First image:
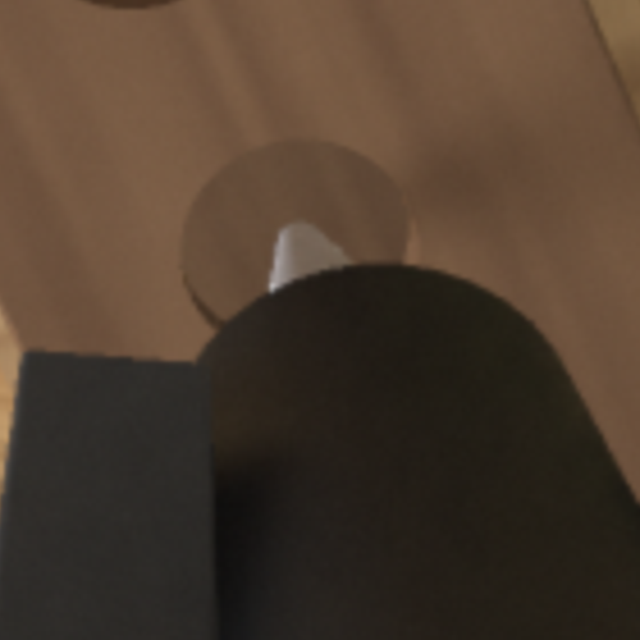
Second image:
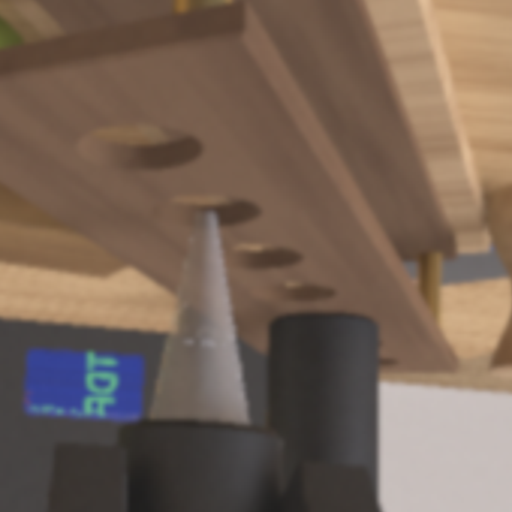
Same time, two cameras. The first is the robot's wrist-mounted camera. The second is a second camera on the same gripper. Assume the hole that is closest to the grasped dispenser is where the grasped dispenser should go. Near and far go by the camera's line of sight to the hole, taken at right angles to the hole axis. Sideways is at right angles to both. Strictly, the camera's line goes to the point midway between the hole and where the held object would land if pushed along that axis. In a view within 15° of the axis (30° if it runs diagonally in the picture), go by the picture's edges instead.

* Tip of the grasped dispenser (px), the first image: (299, 241)
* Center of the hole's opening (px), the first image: (298, 251)
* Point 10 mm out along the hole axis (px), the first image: (322, 317)
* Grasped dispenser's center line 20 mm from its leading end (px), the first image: (350, 388)
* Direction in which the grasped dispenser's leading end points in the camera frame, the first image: [0.07, -0.28, 0.96]
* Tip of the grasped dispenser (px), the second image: (205, 214)
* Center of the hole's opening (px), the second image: (206, 211)
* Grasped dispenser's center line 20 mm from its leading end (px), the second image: (200, 372)
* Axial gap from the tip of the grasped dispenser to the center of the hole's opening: 0 mm
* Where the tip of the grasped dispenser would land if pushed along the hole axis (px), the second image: (205, 213)
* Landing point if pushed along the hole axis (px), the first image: (299, 240)
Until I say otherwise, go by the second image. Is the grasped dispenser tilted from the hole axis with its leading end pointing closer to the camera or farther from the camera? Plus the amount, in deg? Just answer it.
1° farther
